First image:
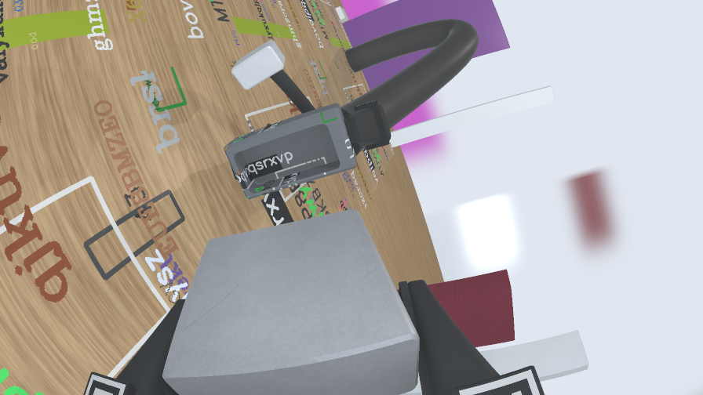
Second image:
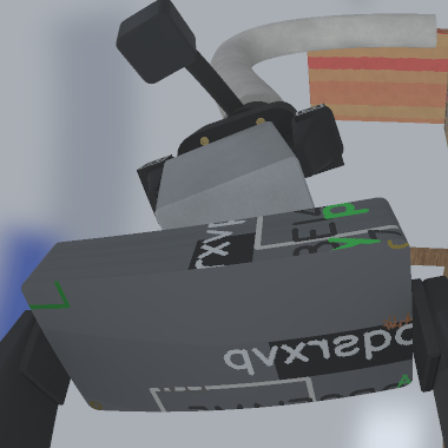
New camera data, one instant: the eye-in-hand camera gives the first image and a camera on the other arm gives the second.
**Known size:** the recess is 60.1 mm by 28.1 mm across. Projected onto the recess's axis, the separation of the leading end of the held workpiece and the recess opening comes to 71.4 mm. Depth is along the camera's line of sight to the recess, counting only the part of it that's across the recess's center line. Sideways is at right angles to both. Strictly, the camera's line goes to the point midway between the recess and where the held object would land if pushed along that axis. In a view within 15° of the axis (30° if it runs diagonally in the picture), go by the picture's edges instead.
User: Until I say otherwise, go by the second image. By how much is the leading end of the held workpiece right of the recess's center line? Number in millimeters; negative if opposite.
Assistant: -4.2
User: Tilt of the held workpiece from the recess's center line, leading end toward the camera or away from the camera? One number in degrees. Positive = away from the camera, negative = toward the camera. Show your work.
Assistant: Leading end at (236, 213)
50 mm back along its center line: (227, 169)
If it were straight, that would be at (246, 166)
The difference has a component of 6.4 px away from the camera
At about 1.91 px/mm, that's 6.4 / 1.91 = 3.4 mm
Its rear end leans asin(3.4 / 50) = 4° that way, so its leading end points toward the camera
=> -4
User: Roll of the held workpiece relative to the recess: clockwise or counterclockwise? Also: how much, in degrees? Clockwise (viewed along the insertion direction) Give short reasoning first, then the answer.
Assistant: Across its leading end, its midline runs from (168, 239) to (305, 186)
Matched to the recess, that would run from (164, 230) to (308, 196)
So it's rolled about 9° clockwise
=> clockwise, 9 deg
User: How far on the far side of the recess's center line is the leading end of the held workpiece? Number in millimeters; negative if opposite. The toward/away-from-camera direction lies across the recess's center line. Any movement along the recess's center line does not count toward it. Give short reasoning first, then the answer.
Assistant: The second image: leading end at (236, 213), recess at (236, 297)
The first image: leading end at (288, 253), recess at (285, 160)
Let g be the gap along the axis, d the offset away from the second image's camera, and s the offset to the right in the second image
s ≈ -4.2 mm
In the second image it looks 31.3 mm out along the axis: 0.62 g - 0.78 d - 0.03 s = 31.3
In the first image it looks 17.4 mm across the axis (right is positive): 0.95 d - 0.33 s = 17.4
Solving: g = 71.5 mm, d = 16.9 mm
=> 16.9
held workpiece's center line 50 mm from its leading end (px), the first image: (293, 363)
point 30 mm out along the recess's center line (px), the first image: (273, 182)
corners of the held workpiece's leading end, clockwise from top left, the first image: (208, 240), (356, 209), (364, 262), (230, 289)
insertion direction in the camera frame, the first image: [-0.01, -0.47, 0.89]
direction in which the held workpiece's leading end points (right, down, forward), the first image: [-0.19, -0.40, 0.90]
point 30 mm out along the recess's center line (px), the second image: (246, 231)
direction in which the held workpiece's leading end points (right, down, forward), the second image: [0.21, 0.29, -0.93]
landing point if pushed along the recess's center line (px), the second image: (209, 345)
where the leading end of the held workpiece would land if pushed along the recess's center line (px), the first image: (309, 177)
